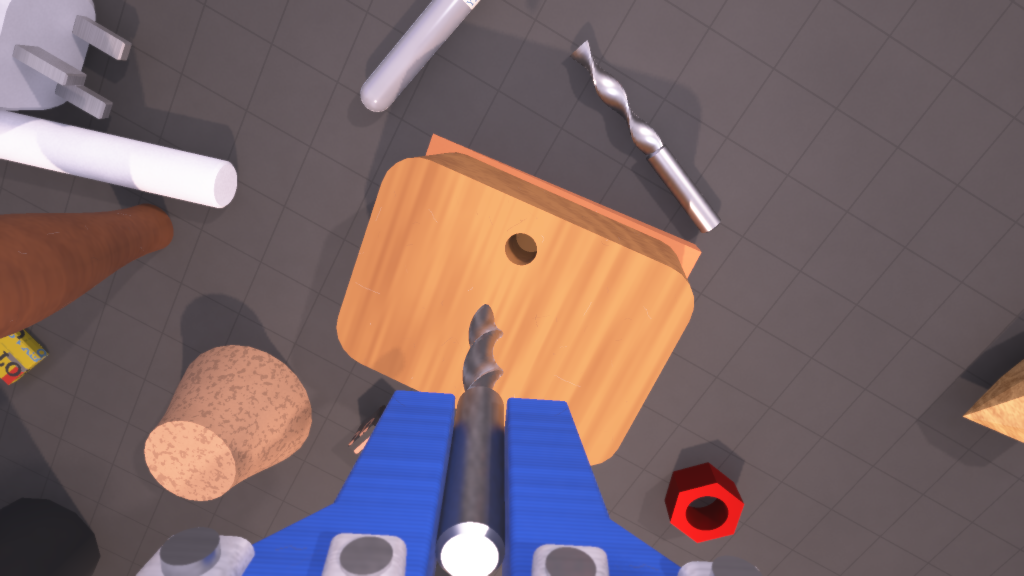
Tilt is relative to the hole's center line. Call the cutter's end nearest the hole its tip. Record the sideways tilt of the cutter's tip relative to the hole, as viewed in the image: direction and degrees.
Left, 11.7°
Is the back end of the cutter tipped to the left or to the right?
right
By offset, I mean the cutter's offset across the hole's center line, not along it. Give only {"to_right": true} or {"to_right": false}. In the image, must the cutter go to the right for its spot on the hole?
{"to_right": true}
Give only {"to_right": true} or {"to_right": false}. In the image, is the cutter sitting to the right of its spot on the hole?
{"to_right": false}
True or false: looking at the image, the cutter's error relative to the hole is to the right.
False
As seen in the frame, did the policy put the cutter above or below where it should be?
Below
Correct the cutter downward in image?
No
